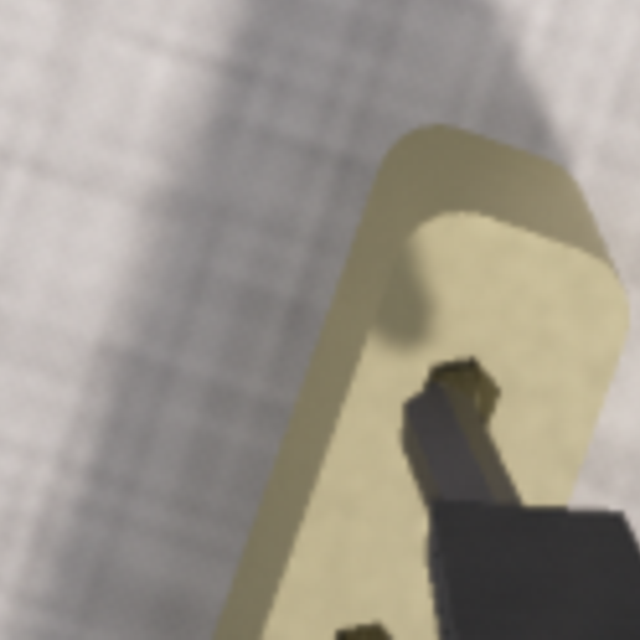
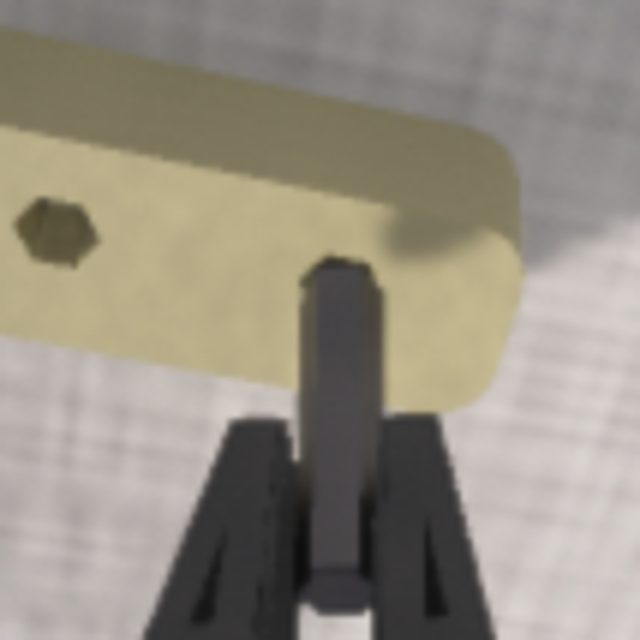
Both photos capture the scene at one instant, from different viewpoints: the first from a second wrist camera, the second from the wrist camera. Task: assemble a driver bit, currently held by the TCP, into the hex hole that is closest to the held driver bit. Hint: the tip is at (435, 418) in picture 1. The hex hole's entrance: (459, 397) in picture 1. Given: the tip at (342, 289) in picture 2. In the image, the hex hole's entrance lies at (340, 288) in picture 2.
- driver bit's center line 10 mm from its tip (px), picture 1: (465, 487)
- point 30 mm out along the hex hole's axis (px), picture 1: (508, 631)
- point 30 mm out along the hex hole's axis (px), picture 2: (327, 479)
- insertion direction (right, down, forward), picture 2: [0.00, -0.67, 0.74]
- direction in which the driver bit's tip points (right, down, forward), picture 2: [-0.03, -0.78, 0.62]
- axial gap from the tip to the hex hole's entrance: 4.6 mm
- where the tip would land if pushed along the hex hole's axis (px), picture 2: (344, 264)
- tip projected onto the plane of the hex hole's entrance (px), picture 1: (430, 388)

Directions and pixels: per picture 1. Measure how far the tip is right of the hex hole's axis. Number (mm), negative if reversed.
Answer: -2.8

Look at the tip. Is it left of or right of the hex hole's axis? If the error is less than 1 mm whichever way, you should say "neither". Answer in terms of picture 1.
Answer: left

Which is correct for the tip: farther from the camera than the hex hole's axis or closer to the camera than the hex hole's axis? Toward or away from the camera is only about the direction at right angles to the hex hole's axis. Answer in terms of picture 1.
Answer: closer

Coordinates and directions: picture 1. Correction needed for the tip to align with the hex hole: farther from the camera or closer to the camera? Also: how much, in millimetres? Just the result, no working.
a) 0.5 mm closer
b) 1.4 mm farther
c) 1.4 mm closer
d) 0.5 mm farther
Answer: b

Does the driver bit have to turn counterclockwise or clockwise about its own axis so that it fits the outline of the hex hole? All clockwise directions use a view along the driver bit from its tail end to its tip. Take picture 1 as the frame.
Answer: clockwise

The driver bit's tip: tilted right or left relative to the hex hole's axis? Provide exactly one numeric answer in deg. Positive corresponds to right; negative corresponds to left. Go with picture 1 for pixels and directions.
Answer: -9

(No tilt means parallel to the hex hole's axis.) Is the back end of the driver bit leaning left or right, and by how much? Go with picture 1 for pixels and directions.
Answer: Right, 9°

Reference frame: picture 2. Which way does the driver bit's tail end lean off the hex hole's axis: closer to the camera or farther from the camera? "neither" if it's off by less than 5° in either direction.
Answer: farther

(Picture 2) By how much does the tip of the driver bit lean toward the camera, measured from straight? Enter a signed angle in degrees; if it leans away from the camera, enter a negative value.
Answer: 9°
